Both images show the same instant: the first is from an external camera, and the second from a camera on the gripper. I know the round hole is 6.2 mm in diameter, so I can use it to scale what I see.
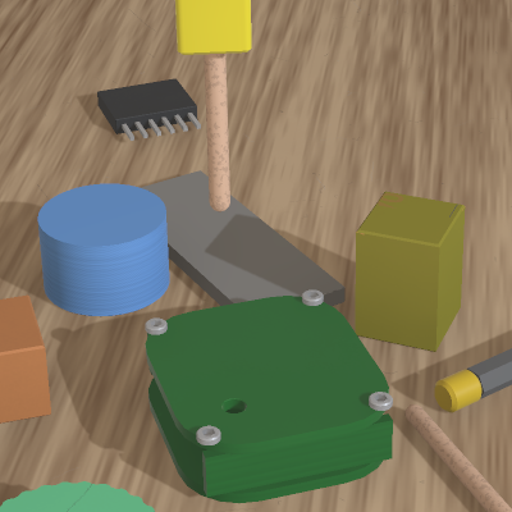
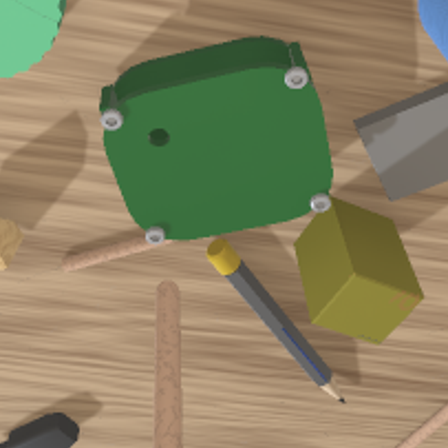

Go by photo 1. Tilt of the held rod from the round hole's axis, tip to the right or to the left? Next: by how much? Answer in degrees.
0°
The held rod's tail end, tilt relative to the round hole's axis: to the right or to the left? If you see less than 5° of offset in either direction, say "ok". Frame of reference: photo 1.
ok
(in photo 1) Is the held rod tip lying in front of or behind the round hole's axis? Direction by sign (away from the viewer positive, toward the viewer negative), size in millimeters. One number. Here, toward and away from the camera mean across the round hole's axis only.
2.5
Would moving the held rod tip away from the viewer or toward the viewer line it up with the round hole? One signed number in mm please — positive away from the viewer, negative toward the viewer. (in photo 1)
-2.5
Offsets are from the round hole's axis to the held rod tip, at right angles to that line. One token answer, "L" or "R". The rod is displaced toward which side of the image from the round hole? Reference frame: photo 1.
L
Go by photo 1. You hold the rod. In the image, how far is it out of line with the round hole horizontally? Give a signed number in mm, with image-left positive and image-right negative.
+1.9 mm
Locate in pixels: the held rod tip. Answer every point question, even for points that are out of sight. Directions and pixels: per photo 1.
(220, 210)
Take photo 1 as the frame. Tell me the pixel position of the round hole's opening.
(234, 405)
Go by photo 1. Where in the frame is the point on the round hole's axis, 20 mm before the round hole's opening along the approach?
(232, 340)
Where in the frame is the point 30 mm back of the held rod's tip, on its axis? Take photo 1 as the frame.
(216, 98)
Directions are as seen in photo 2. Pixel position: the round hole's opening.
(159, 137)
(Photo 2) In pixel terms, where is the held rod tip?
(167, 283)
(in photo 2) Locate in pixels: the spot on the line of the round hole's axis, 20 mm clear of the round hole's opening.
(158, 182)
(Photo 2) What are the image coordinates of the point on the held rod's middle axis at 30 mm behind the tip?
(167, 413)
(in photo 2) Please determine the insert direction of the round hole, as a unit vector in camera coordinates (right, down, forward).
[0.00, -0.53, 0.85]
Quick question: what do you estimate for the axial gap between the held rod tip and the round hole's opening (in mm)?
56.1 mm
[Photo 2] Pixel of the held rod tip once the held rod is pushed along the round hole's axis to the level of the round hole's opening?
(167, 132)
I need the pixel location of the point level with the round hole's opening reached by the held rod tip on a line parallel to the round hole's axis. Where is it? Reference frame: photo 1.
(226, 400)
